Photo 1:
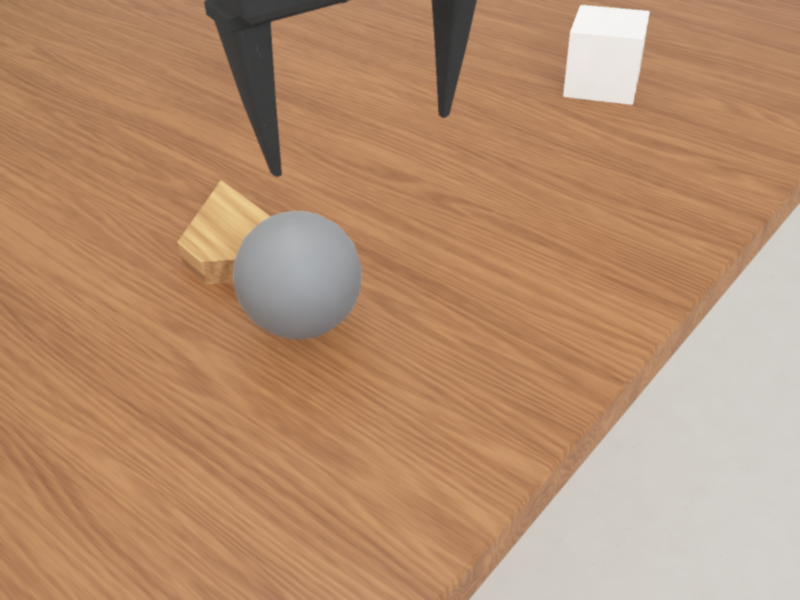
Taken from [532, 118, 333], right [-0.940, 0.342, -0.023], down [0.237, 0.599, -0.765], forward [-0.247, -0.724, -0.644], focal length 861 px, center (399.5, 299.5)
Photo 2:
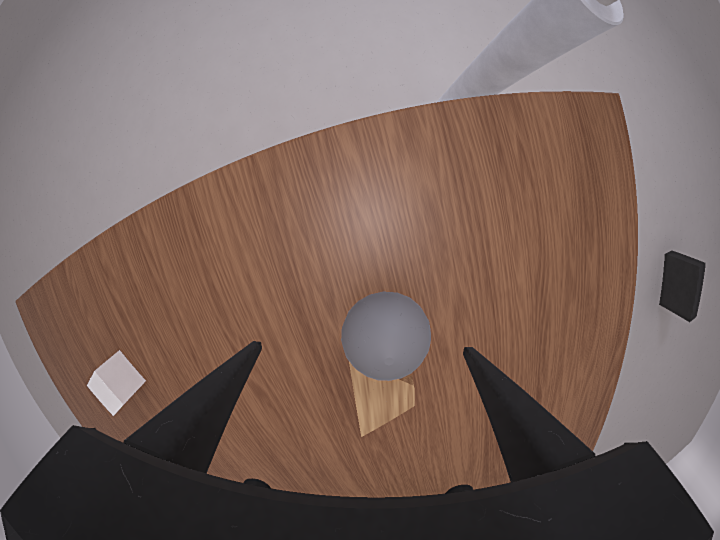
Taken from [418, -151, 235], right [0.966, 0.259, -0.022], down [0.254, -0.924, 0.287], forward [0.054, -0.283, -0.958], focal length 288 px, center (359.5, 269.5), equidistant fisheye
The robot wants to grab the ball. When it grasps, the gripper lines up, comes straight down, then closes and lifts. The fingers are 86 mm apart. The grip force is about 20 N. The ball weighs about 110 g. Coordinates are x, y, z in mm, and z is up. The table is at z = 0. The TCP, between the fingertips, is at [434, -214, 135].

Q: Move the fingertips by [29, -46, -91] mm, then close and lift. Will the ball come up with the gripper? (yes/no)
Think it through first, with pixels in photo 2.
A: Open fingertips: [329, 342] and [439, 343]
Their height above the table: 44 mm
Way in: clear.
The fingers overlap it by 27 mm from their tips.
Width at the pads: 68 mm
Once gripped, the pads press on it about 10° from head-on.
Weight: about 110 g
Center of mass: [386, 336], 2 mm horizontally from the middle of where it's gripped
The pads can hold that.
Answer: yes
